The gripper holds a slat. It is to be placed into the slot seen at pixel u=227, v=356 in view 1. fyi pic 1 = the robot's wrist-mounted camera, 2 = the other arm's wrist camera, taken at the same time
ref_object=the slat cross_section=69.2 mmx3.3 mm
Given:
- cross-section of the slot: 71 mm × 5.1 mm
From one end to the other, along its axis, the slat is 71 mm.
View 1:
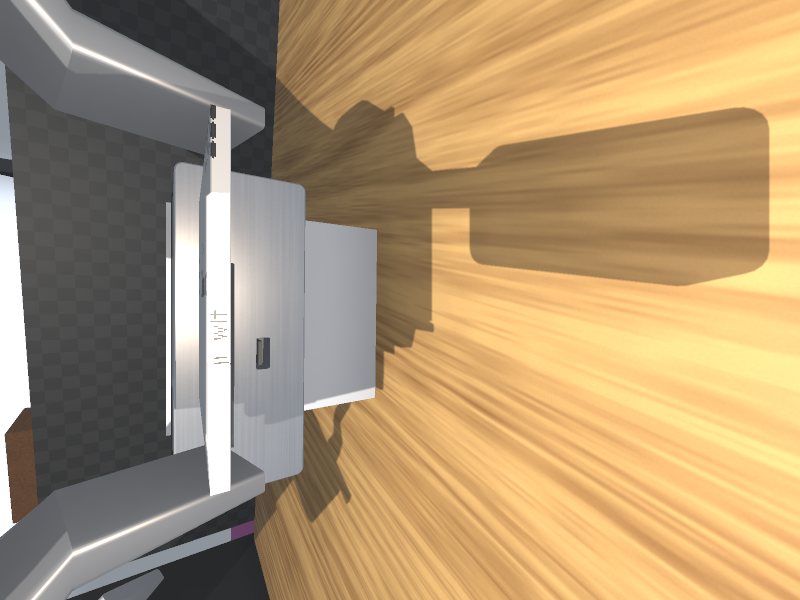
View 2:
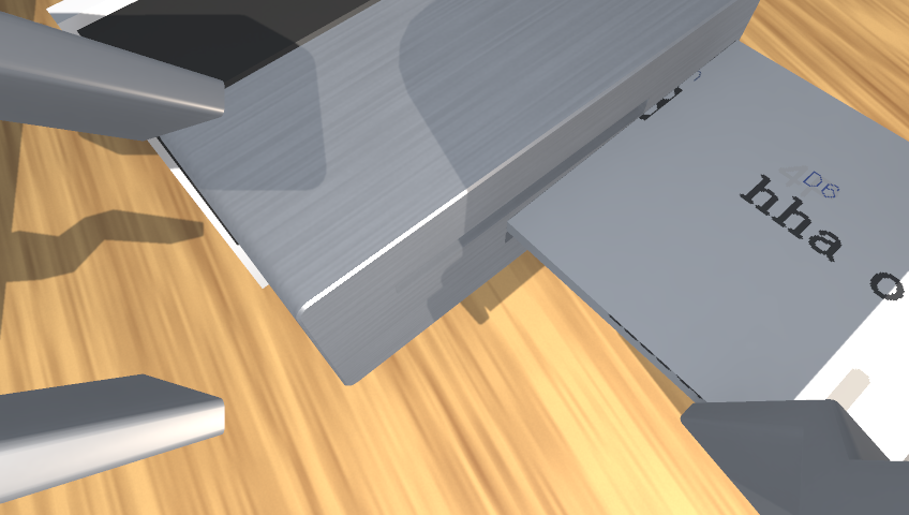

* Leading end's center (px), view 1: (204, 300)
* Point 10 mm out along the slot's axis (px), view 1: (230, 360)
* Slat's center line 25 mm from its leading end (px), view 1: (208, 300)
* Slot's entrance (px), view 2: (531, 190)
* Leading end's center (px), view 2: (629, 128)
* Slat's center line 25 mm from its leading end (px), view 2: (731, 202)
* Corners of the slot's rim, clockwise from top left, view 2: (394, 285), (649, 97), (643, 113), (397, 296)
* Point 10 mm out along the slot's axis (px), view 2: (564, 222)
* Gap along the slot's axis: 5 mm
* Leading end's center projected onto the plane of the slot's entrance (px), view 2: (610, 113)
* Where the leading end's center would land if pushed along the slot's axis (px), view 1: (203, 299)

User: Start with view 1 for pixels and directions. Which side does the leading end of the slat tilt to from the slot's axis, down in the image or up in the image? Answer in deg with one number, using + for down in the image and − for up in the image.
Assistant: 1.4

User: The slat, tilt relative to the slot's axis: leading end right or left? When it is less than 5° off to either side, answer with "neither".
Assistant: neither

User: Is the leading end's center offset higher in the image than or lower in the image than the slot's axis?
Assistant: Higher

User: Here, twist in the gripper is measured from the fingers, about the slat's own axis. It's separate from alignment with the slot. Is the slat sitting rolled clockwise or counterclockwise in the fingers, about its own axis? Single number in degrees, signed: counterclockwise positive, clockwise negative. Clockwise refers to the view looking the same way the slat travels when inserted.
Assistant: 0.0

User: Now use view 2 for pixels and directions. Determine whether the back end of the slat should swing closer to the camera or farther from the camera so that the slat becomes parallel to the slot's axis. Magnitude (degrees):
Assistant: 1.1° farther

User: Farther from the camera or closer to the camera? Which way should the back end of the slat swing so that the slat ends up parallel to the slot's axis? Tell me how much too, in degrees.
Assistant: 1.1° farther

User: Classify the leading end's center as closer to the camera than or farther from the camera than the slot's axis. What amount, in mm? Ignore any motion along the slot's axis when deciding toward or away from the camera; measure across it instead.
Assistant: 5 mm farther

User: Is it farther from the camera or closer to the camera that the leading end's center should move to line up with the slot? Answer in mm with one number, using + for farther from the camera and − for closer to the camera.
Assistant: -5
